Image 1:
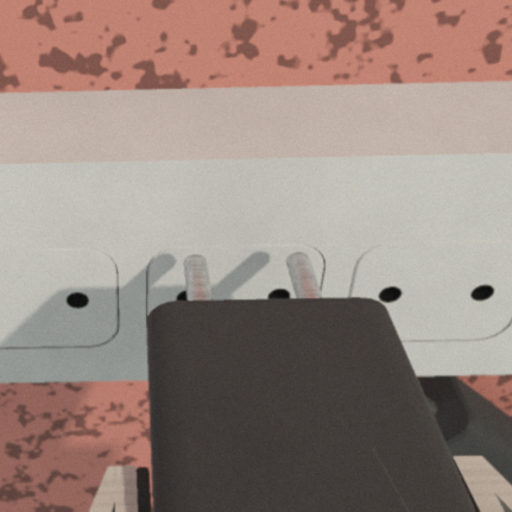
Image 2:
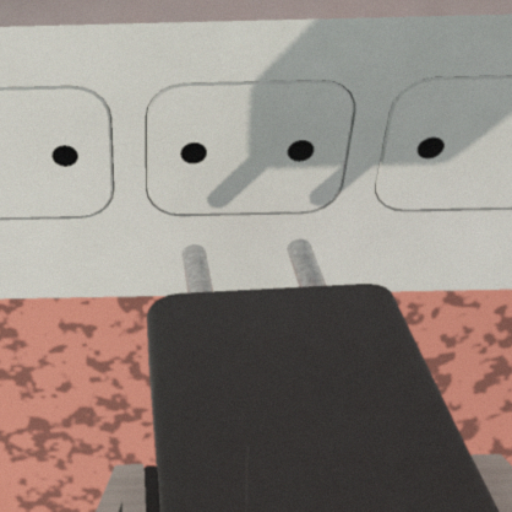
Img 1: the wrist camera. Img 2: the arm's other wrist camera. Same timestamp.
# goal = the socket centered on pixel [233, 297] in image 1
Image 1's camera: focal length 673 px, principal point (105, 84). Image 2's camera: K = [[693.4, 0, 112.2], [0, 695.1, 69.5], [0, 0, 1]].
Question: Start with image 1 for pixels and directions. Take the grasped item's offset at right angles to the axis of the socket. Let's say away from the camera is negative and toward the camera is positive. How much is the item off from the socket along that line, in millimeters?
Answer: +16.3 mm

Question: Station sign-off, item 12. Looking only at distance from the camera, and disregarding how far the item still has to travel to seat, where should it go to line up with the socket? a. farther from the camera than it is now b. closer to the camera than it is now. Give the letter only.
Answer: a

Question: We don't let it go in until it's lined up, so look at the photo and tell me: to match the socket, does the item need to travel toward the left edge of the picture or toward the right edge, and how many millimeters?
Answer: Toward the left edge, 4.1 mm

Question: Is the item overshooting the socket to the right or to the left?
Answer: right

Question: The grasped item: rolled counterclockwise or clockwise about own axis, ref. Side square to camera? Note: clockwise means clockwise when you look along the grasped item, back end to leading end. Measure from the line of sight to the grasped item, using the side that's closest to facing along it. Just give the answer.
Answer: Clockwise

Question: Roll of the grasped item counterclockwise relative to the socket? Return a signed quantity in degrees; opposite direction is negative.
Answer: 1

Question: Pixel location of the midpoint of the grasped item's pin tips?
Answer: (245, 259)

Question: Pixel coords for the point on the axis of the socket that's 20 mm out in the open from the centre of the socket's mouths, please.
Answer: (251, 381)

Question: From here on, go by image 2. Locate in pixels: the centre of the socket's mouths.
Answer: (247, 152)

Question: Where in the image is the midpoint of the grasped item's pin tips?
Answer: (245, 248)

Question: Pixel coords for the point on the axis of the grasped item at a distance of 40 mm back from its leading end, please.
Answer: (303, 465)

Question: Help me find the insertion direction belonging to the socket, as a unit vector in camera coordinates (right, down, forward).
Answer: [0.00, -0.49, 0.87]

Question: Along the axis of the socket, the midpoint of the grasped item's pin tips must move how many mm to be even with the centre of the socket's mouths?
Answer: 6.5 mm

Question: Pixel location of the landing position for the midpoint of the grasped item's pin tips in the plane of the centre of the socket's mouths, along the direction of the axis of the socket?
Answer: (240, 224)

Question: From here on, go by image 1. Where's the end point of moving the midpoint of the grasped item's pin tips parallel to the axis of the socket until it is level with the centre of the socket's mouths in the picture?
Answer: (239, 236)

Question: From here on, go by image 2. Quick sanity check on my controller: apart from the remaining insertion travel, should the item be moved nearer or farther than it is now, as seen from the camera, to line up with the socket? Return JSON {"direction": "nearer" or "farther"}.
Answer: {"direction": "nearer"}
